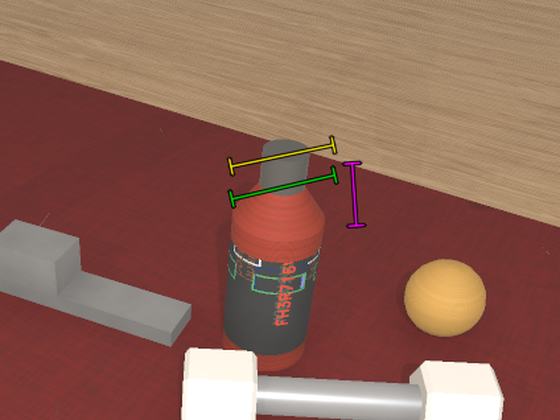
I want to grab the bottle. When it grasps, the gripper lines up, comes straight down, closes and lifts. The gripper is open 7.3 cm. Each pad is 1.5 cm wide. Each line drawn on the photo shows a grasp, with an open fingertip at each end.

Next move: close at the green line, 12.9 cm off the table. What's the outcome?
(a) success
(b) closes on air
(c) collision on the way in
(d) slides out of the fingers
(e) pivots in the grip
a
